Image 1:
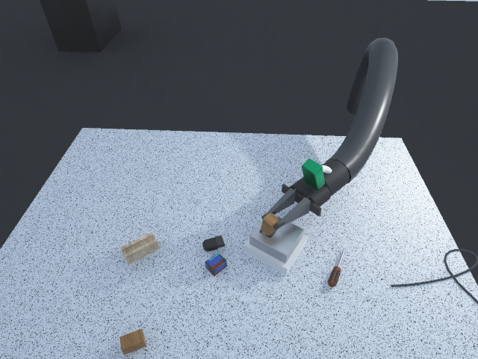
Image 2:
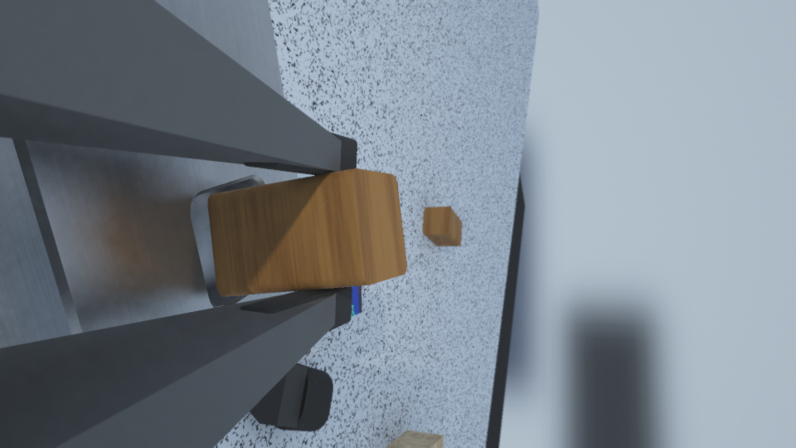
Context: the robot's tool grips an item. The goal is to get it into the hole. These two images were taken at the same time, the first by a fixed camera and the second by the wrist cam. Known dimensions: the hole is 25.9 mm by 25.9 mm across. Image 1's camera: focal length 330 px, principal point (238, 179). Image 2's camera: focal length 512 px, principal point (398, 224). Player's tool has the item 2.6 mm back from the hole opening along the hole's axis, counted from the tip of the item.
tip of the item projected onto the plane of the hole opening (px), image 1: (268, 230)
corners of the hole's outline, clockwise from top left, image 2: (190, 199), (261, 175), (279, 270), (215, 312)
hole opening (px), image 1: (268, 230)
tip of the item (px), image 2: (246, 242)
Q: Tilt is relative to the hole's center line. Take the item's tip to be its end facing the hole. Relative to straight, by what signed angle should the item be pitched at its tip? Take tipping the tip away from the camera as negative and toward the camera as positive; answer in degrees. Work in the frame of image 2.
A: +2°
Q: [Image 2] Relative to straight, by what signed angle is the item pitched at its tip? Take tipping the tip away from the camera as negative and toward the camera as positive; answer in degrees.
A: -2°
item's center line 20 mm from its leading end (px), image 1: (269, 223)
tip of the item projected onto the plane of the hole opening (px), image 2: (237, 242)
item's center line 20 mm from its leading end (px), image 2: (319, 233)
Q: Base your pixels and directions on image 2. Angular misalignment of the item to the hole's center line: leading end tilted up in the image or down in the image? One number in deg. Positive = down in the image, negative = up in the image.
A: 6
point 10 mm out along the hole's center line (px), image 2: (275, 239)
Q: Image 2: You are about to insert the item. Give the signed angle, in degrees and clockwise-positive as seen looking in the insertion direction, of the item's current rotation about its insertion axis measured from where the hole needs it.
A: +15°
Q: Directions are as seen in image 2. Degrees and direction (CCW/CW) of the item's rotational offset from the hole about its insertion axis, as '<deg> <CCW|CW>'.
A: 15 CW
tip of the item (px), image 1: (268, 229)
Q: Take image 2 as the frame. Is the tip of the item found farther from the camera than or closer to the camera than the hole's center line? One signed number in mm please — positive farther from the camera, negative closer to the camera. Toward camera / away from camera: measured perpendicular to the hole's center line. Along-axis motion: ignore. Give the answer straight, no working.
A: -1.0
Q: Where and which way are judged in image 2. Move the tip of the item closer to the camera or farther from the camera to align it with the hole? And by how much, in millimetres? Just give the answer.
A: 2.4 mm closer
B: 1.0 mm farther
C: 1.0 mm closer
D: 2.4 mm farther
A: B
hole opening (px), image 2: (240, 239)
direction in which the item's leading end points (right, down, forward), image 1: [-0.09, 0.68, 0.73]
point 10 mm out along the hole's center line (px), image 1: (268, 227)
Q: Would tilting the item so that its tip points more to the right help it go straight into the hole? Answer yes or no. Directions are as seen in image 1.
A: yes
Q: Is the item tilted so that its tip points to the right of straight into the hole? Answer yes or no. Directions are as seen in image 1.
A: no
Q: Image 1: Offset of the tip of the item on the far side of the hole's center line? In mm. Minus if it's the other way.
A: 1.2
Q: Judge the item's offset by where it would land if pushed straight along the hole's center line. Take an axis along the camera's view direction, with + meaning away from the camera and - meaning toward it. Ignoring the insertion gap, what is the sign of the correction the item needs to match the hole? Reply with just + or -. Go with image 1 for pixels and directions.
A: -
